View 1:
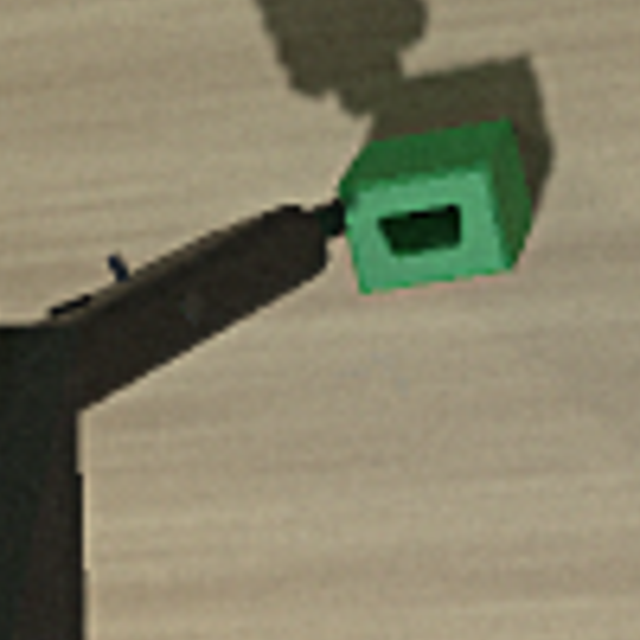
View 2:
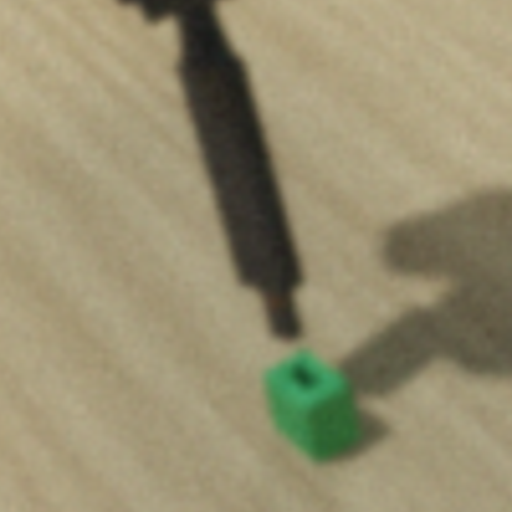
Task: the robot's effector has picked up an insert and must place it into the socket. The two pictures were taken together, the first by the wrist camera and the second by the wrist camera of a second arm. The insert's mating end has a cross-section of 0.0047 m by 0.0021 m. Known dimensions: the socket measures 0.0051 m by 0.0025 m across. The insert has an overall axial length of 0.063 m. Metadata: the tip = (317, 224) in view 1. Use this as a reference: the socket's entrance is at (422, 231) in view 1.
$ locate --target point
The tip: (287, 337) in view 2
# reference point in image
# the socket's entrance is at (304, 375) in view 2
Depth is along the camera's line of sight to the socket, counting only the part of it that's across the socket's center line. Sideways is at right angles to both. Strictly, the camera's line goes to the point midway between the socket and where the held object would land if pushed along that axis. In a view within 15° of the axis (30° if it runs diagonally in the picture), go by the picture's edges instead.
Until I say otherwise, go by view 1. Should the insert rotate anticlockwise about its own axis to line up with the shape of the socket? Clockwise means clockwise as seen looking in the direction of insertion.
no
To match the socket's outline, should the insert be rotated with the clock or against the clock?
with
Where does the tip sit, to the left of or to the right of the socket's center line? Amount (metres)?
left, 0.0055 m
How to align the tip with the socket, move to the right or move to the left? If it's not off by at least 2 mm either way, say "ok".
right
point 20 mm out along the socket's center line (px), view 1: (360, 347)
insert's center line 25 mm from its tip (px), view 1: (93, 346)
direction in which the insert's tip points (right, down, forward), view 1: [0.53, -0.21, 0.82]
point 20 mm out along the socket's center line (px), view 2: (275, 247)
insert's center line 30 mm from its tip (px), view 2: (222, 106)
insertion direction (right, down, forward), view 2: [0.07, 0.69, 0.72]
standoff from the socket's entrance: 0.0014 m
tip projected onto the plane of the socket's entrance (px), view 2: (289, 345)
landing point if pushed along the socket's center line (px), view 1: (322, 217)
